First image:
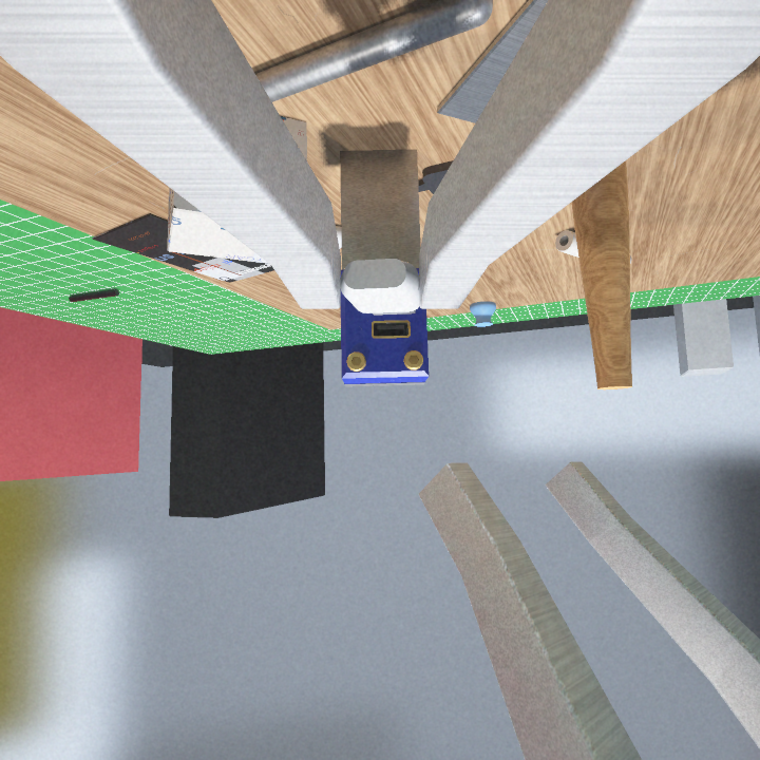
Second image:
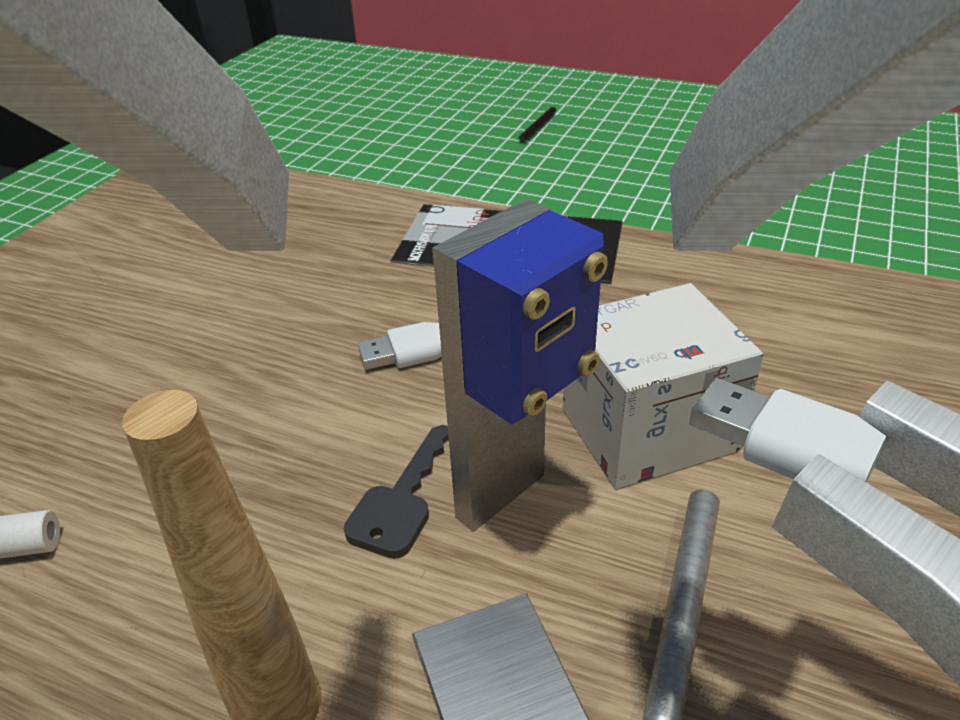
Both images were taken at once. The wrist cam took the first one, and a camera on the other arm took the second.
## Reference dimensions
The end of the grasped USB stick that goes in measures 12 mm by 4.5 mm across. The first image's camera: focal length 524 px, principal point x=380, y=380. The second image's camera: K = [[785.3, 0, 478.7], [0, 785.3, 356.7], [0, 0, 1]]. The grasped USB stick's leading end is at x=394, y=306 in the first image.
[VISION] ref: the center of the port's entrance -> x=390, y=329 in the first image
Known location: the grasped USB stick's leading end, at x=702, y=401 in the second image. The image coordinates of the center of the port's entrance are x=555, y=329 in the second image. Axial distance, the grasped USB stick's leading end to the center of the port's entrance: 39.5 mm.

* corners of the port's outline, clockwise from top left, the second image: x=537, y=332, x=573, y=309, x=572, y=325, x=537, y=349
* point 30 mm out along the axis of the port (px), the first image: x=393, y=307
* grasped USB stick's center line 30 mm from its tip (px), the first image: x=376, y=277
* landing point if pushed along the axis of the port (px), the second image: x=555, y=321
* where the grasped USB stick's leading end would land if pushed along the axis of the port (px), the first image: x=391, y=335
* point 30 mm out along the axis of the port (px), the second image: x=662, y=387
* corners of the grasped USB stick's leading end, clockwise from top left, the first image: x=373, y=299, x=415, y=297, x=415, y=313, x=373, y=315

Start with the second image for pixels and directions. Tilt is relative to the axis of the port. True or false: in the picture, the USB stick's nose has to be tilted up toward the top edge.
True

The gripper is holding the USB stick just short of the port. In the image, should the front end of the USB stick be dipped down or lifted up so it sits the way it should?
up
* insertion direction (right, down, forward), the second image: [-0.70, -0.44, 0.57]

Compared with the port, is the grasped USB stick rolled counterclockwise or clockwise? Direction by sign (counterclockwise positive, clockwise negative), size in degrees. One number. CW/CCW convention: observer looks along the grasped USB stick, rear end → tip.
-1

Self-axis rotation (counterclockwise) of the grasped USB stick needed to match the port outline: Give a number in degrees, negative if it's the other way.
1

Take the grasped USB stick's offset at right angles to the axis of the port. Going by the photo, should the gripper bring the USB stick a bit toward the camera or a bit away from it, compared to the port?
A bit away from the camera, 2 mm.

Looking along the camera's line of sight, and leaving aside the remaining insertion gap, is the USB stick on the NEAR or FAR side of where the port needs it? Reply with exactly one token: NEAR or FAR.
NEAR
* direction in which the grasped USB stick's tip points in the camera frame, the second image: [-0.80, -0.33, 0.50]

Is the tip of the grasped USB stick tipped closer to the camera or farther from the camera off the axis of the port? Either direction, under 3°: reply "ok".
closer
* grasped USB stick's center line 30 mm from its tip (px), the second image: x=856, y=459
